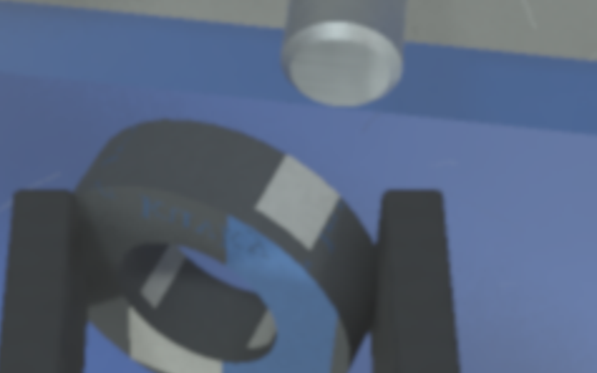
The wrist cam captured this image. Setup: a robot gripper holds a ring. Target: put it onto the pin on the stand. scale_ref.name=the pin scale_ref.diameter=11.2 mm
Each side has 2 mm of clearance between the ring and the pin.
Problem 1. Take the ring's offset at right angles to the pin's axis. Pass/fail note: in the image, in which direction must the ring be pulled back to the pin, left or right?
Right

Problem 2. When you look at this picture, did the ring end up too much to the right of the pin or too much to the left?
left

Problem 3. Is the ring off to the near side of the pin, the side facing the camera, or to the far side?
far

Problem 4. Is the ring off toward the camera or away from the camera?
away from the camera

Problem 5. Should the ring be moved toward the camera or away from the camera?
toward the camera

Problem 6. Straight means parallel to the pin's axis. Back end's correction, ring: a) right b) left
a
